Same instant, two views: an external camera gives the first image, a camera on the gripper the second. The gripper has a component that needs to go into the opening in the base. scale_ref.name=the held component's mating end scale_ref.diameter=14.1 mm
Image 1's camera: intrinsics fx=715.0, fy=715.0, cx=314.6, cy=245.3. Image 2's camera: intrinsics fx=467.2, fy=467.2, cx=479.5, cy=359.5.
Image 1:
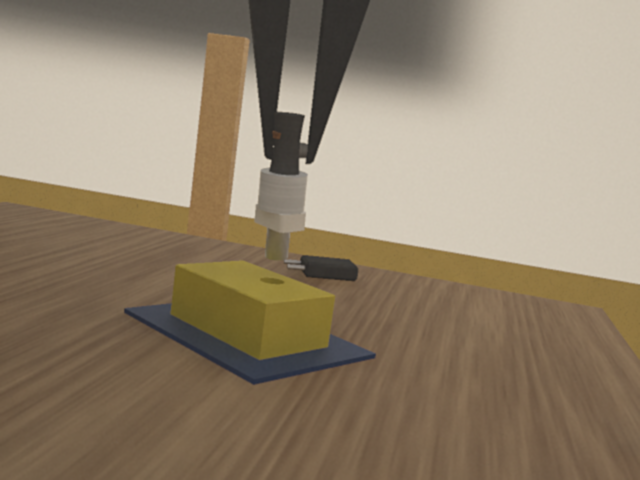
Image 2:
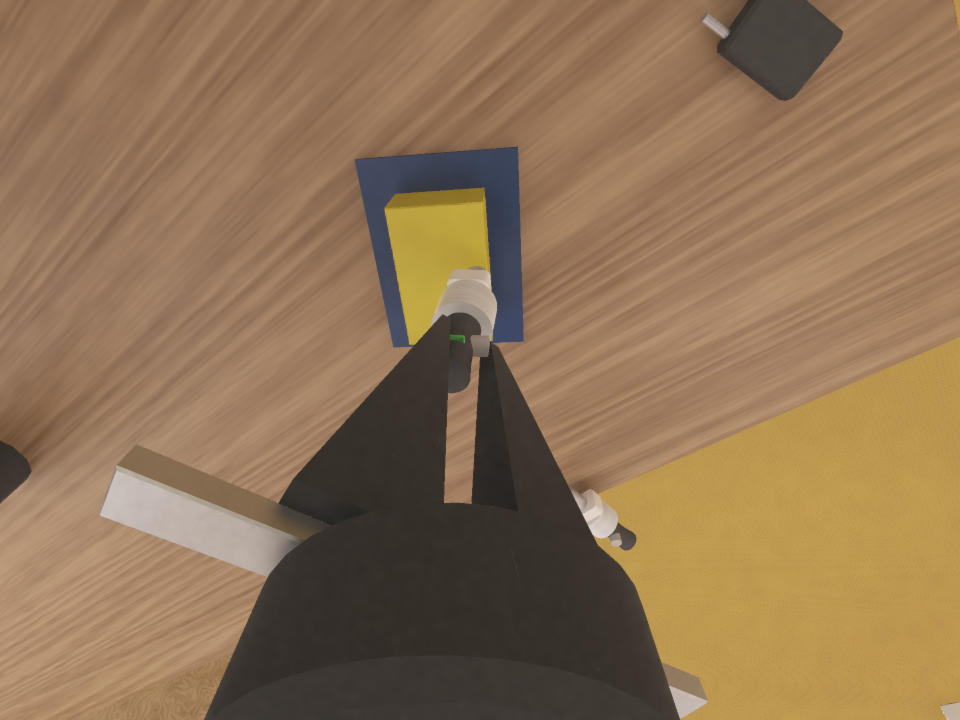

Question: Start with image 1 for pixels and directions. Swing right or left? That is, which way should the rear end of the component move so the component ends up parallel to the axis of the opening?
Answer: right

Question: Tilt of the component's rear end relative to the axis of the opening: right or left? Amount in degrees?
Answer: 2° left

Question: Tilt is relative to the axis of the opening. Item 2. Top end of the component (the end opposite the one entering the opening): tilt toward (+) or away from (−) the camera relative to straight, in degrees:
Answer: 6°

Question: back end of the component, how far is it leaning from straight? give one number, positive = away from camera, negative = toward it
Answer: -6°

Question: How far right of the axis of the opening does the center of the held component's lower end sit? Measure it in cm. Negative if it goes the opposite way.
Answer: +0.06

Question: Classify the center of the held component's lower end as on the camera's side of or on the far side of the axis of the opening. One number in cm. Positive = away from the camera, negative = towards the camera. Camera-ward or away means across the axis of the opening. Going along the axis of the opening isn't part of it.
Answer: +1.67

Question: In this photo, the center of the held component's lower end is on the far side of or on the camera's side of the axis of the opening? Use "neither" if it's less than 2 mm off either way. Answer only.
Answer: far side

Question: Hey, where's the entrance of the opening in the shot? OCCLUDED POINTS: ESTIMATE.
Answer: (272, 280)

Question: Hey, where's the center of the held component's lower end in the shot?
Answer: (276, 257)

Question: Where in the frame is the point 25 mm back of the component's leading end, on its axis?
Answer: (279, 217)

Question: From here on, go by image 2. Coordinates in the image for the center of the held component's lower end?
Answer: (476, 277)

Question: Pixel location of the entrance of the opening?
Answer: (459, 290)

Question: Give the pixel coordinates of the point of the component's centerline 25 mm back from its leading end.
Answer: (470, 299)

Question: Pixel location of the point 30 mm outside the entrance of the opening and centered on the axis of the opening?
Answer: (454, 314)

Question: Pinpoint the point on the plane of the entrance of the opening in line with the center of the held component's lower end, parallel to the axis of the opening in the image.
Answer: (477, 269)

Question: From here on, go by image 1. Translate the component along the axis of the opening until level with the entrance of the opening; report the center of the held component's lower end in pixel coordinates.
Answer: (273, 274)

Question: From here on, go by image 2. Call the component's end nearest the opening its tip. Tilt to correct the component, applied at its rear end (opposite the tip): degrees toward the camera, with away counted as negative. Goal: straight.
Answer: 4°

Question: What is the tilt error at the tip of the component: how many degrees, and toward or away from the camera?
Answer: 4° toward the camera
